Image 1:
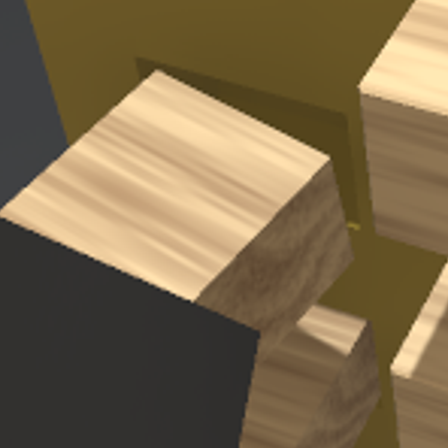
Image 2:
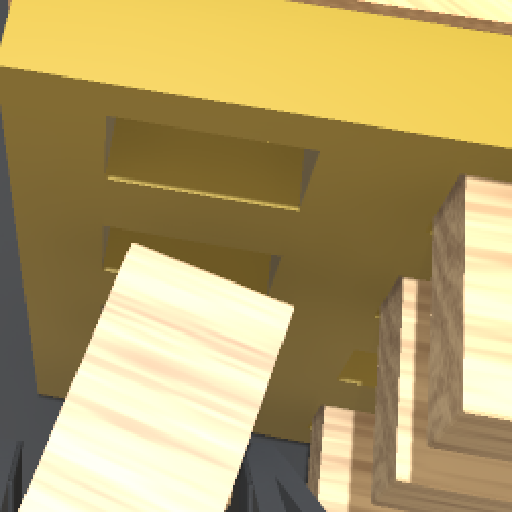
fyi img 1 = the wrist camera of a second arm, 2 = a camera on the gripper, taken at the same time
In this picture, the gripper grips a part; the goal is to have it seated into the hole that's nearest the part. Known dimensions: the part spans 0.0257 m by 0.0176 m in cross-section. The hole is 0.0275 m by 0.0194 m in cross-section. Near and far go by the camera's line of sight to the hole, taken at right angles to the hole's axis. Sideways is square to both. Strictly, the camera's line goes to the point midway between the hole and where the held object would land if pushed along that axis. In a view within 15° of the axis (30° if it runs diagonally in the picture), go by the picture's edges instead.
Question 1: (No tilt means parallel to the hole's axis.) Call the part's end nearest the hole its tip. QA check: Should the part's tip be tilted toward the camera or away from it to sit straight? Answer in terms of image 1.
The tip should be tilted 10° away from the camera.
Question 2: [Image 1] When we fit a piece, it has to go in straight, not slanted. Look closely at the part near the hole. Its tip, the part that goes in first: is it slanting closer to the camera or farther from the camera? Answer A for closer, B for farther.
A
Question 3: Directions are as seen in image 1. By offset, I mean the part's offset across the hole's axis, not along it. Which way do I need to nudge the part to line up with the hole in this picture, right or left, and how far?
Left, 2.1 mm
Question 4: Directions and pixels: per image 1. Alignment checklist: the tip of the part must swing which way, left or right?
left
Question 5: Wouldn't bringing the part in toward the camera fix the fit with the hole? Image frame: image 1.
No
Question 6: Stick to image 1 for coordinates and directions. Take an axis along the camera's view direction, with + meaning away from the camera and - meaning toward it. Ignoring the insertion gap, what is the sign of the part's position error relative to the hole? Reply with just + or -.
-
